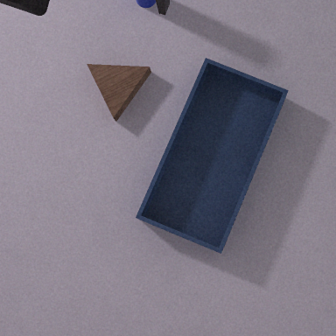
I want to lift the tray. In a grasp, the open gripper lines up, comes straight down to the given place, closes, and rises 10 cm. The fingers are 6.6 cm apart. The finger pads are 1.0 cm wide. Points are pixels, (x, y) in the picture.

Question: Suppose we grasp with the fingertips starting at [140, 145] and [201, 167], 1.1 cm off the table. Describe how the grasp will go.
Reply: It's held firmly, and lifts cleanly.
